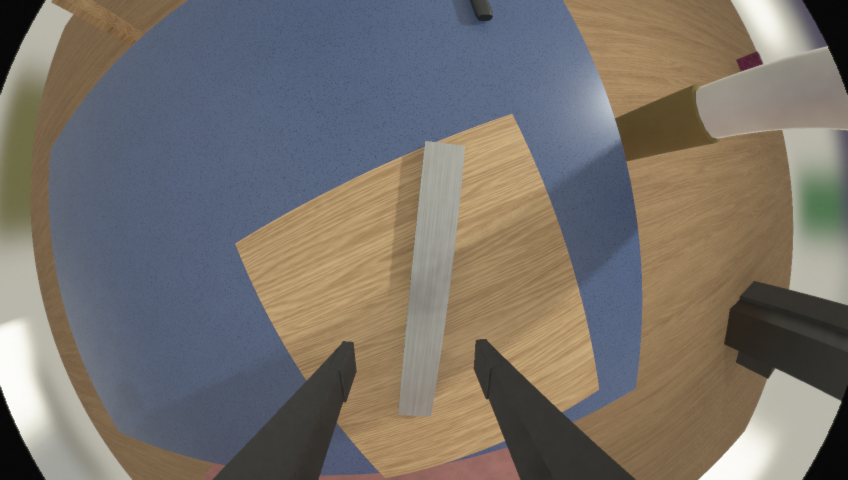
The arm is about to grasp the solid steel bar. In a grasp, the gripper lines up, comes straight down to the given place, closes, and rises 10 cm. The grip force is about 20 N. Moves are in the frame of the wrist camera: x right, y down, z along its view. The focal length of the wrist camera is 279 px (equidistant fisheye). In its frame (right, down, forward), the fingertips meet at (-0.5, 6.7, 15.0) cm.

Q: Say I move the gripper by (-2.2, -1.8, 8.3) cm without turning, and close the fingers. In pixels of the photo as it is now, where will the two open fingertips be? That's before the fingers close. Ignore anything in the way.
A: (352, 297) and (432, 296)

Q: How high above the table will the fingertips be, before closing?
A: 0.4 cm

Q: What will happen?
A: A finger hits the solid steel bar on the way in.

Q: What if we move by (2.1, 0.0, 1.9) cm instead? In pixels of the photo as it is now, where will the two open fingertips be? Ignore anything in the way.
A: (395, 346) and (500, 341)

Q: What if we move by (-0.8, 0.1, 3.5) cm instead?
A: (355, 337) and (454, 336)

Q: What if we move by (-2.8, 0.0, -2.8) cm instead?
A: (291, 372) and (427, 378)

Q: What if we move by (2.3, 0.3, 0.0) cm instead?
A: (395, 364) and (511, 357)

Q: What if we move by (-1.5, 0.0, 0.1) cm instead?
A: (331, 354) and (448, 355)

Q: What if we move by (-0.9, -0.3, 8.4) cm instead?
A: (368, 314) and (447, 313)

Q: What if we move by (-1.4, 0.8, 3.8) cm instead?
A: (349, 344) and (444, 344)
